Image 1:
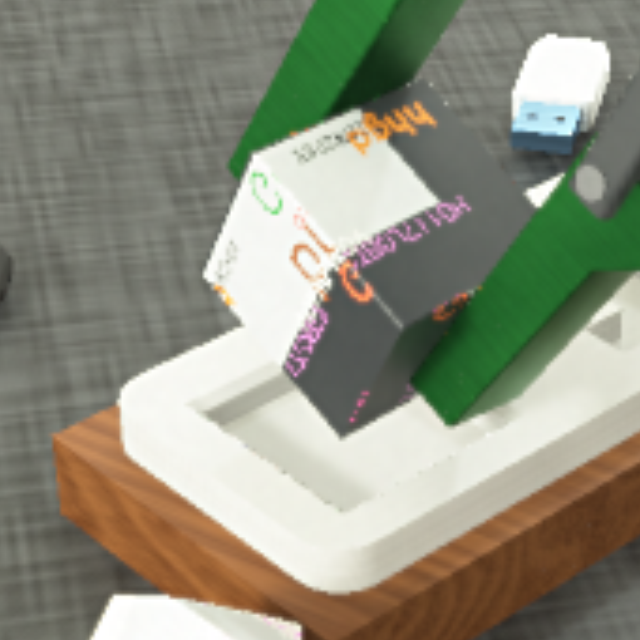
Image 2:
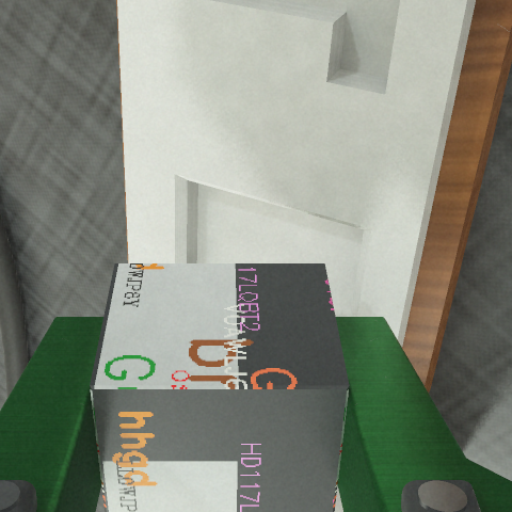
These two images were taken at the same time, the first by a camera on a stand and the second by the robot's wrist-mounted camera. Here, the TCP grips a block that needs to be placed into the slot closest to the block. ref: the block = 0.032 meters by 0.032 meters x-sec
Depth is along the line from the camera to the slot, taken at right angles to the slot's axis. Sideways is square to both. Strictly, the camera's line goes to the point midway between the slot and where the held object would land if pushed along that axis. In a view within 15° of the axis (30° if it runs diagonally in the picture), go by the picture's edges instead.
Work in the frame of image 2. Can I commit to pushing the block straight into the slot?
Not yet. Swing the block's tail end 23 degrees to the left and 13 degrees further from the camera, pivoting on its leading end. Twist it 2 degrees clockwise, as seen from its tail end. Then push it straight in.
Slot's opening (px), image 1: (355, 409)
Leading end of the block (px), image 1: (352, 313)
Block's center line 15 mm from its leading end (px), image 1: (385, 251)
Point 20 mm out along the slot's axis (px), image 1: (353, 295)
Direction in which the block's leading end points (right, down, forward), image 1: [-0.36, 0.50, 0.78]
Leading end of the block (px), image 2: (219, 342)
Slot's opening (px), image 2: (261, 285)
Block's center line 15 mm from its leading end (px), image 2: (219, 409)
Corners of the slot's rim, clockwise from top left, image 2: (182, 184), (360, 234), (337, 381), (182, 325)
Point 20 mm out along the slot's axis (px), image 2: (211, 352)
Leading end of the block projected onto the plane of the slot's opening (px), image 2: (262, 286)
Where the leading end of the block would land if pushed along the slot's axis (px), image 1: (354, 410)
